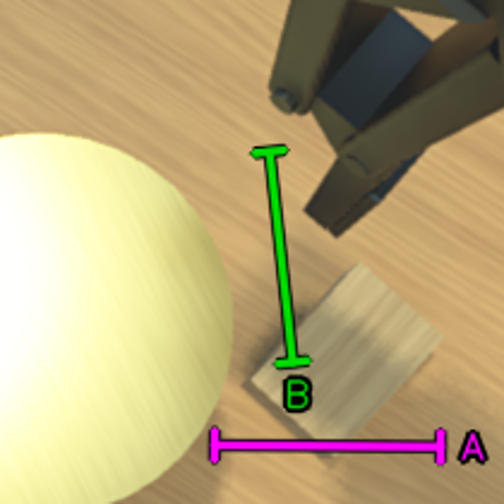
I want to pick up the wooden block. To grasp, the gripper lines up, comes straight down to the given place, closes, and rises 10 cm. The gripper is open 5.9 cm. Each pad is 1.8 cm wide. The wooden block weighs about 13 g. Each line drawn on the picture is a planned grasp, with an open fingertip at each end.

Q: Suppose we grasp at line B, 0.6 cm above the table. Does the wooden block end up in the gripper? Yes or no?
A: No
